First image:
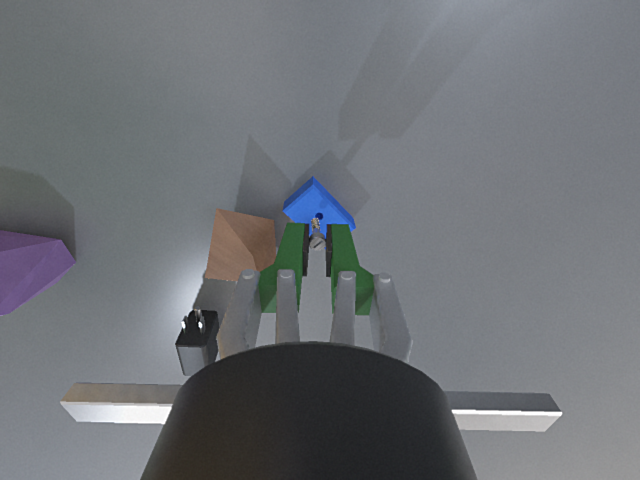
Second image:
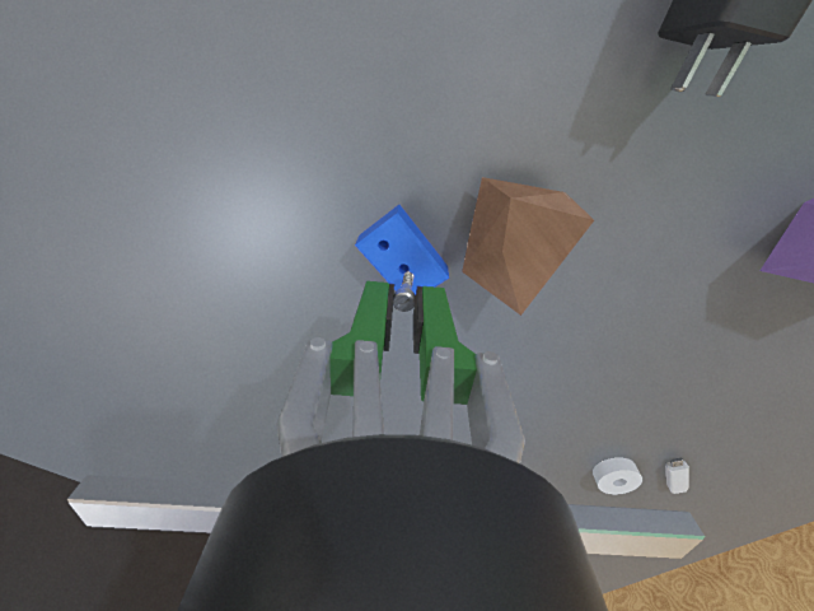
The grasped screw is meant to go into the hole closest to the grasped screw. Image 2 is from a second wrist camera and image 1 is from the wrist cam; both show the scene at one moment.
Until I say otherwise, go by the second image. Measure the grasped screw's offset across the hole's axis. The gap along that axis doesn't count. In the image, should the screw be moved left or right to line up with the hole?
Left

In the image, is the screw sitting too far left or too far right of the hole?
Right

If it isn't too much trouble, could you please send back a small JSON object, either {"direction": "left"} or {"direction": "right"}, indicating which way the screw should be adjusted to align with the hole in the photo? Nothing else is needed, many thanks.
{"direction": "left"}

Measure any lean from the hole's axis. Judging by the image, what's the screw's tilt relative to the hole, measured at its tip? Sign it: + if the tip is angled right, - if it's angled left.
3°
